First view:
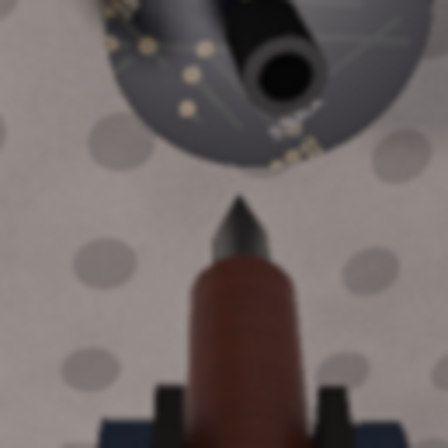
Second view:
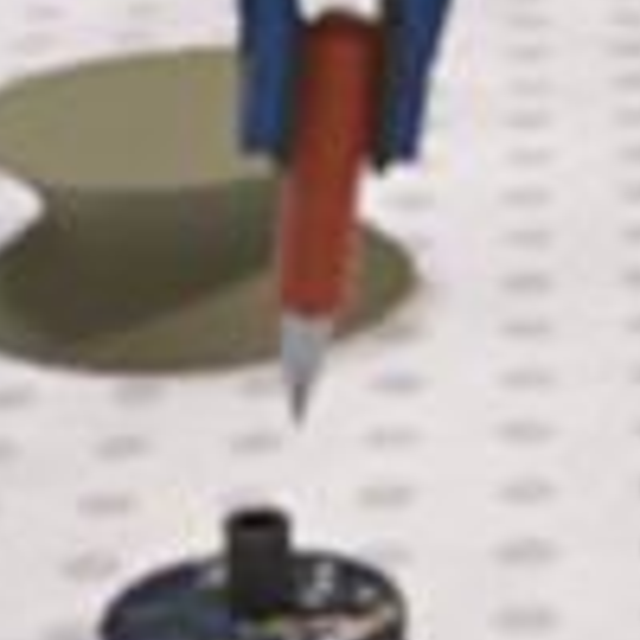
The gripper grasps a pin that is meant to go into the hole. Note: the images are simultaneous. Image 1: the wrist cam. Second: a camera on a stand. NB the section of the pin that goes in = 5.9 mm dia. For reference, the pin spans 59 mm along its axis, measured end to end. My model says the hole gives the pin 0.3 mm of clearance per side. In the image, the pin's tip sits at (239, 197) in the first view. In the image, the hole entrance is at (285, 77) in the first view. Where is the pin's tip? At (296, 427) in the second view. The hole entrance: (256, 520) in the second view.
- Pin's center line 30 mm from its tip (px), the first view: (245, 372)
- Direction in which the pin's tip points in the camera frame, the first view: [-0.01, -0.35, 0.94]
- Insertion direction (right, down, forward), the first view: [-0.17, -0.38, 0.91]
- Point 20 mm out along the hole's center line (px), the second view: (246, 380)
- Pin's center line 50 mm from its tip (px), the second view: (335, 77)
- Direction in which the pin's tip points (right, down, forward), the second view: [-0.11, 0.95, 0.28]
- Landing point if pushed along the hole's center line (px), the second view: (299, 484)
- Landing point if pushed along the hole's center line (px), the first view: (226, 159)
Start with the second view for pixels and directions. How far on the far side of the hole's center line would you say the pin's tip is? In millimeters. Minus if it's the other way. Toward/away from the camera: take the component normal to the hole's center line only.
10.4
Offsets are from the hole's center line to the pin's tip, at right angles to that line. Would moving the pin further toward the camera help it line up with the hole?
Yes
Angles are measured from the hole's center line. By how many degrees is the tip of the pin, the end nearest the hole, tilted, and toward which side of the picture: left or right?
9° to the left
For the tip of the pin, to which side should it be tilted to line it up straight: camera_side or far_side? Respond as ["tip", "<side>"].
["tip", "camera_side"]
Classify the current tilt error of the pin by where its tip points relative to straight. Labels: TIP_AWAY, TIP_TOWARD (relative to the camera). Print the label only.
TIP_AWAY
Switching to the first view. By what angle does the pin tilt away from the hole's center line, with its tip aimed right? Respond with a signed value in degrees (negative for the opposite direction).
8
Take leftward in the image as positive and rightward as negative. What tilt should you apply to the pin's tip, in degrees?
8°
